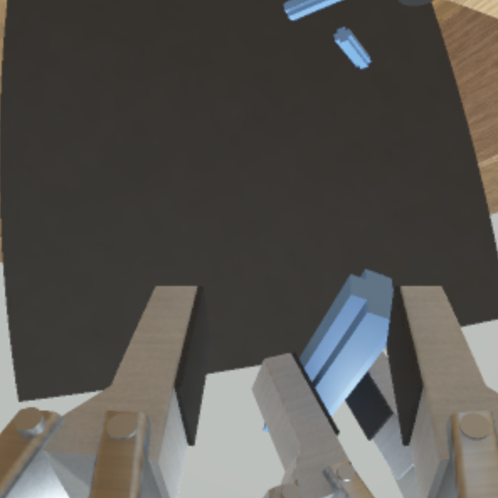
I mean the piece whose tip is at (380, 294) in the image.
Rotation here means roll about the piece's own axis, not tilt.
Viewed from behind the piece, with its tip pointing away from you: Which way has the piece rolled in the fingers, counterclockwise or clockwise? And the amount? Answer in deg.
counterclockwise, 32°
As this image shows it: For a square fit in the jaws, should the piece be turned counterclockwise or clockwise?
counterclockwise
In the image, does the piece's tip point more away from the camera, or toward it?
toward
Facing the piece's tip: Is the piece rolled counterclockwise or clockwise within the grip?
clockwise
